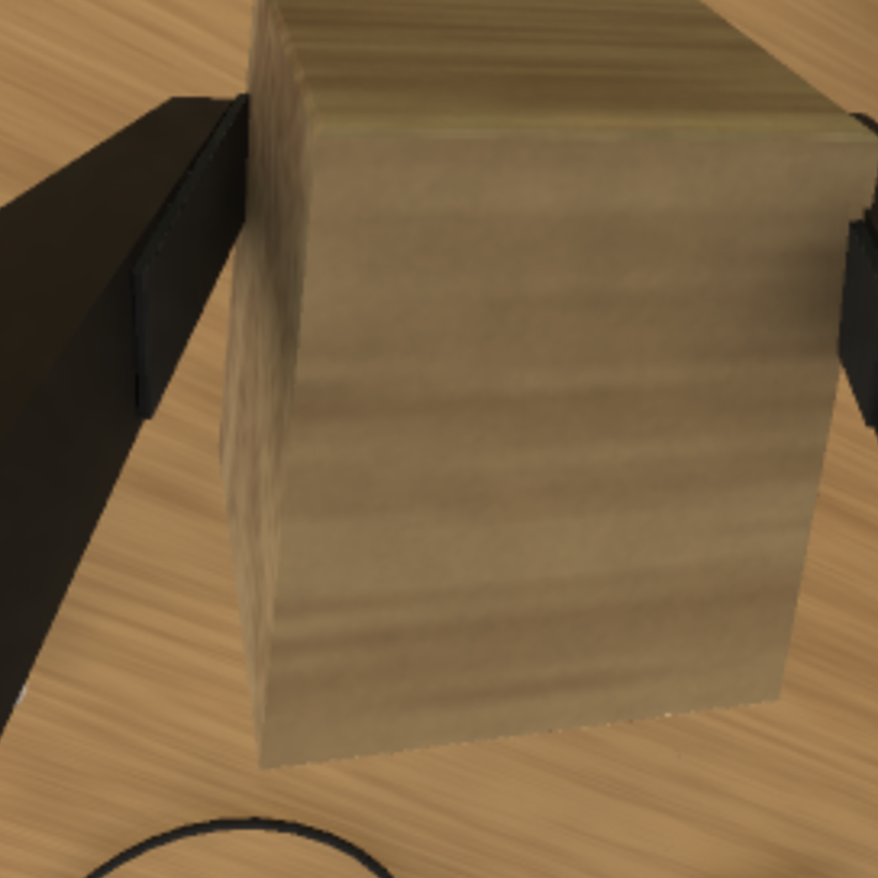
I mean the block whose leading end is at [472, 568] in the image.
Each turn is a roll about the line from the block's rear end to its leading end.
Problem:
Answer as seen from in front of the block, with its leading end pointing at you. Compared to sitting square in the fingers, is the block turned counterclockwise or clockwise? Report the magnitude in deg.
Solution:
16° clockwise

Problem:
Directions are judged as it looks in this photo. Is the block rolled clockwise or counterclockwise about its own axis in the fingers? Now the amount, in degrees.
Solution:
16° counterclockwise

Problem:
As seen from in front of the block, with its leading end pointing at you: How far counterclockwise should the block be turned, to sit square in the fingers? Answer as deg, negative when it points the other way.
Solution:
+16

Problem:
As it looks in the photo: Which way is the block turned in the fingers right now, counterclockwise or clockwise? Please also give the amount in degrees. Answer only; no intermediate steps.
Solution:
16° counterclockwise
